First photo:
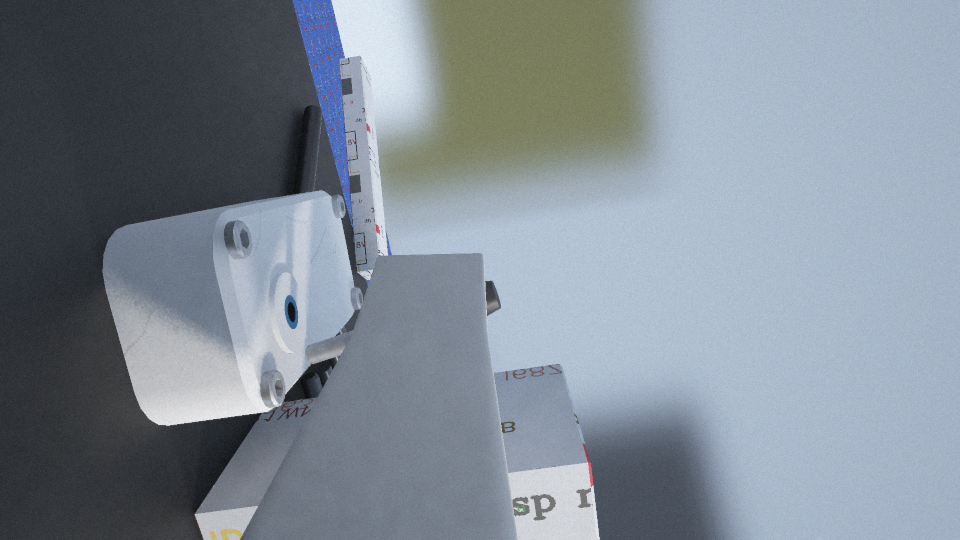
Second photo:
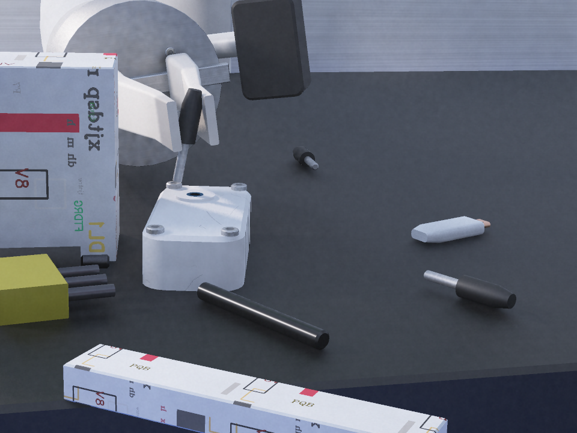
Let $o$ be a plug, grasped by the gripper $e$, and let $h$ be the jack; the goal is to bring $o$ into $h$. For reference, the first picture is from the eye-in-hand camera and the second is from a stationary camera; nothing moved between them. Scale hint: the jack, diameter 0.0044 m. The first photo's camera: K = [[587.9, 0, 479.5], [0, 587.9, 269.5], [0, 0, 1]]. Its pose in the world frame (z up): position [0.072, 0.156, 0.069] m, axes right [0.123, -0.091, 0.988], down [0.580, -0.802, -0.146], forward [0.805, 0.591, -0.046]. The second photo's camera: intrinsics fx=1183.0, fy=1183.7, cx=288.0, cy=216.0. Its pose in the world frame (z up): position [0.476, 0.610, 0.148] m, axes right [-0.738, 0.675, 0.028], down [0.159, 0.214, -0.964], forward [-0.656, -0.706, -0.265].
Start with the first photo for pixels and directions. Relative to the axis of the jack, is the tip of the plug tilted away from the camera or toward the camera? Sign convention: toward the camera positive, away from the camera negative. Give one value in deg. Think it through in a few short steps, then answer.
If it were straight, the plug would be seen about 70° from end-on
It's seen about 65° from end-on
Its tail end leans 70 - 65 = 5° toward the camera, so its tip points away from the camera
=> -5
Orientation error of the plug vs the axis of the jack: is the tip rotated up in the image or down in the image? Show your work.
Tip at [308, 355]
30 mm back along its center line: [445, 310]
If it were straight, that would be at [452, 334]
The difference has a component of 24.9 px up in the image
At about 5.0 px/mm, that's 24.9 / 5.0 = 5.0 mm
Its tail end leans asin(5.0 / 30) = 10° that way, so its tip points down in the image
=> Down
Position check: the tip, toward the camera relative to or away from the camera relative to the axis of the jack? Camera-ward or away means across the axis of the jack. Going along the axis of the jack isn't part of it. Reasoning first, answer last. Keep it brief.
The first photo: tip at [308, 355], jack at [291, 312]
The second photo: tip at [176, 182], jack at [195, 194]
Let g be the gap along the axis, d the offset away from the first photo's camera, and s the offset downward in the first photo
s ≈ 9.4 mm
In the first photo it looks 2.1 mm out along the axis: 0.94 g + 0.35 d - 0.01 s = 2.1
In the second photo it looks 5.1 mm out along the axis: 0.97 g - 0.23 d + 0.08 s = 5.1
Solving: g = 3.6 mm, d = -3.5 mm
=> Toward
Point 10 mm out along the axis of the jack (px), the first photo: [337, 305]
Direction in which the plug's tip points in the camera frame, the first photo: [-0.94, 0.31, 0.12]
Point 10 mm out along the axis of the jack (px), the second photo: [195, 171]
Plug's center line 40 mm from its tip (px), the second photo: [194, 91]
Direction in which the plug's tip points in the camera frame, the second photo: [-0.21, 0.95, 0.22]
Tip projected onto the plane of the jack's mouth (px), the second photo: [176, 190]
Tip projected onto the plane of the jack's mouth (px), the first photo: [290, 357]
